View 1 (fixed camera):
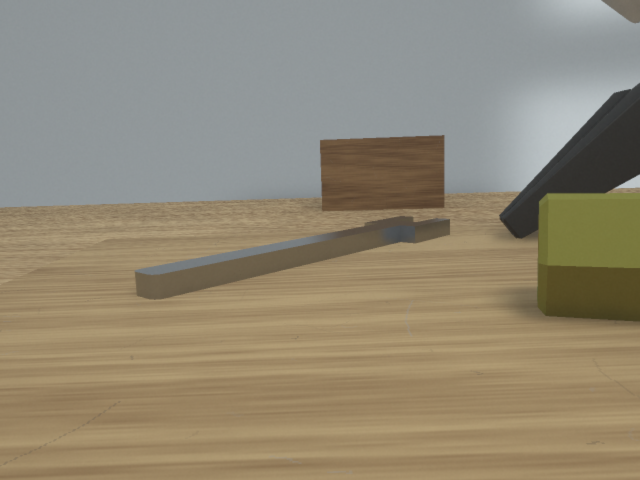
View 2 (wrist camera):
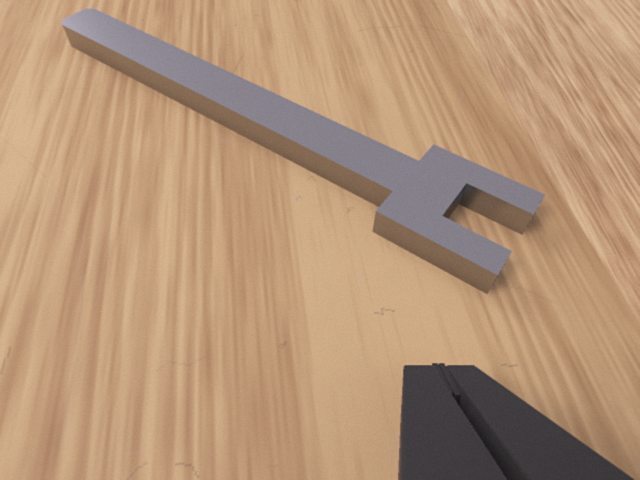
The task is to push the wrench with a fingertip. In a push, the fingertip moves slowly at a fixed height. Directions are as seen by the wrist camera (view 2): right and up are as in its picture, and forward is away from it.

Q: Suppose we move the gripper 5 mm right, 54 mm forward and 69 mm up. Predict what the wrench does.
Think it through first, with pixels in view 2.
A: The push goes from [435, 391] to [415, 171].
In view 2, it goes mostly up.
The center of mass is at [276, 123].
The push's line passes right of the center of mass.
Pushing up, right of the center of mass, turns it counterclockwise.
Answer: It slides, and turns counterclockwise by about 15° (seen from above).

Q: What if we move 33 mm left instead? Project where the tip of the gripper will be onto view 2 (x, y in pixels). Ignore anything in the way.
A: [318, 391]
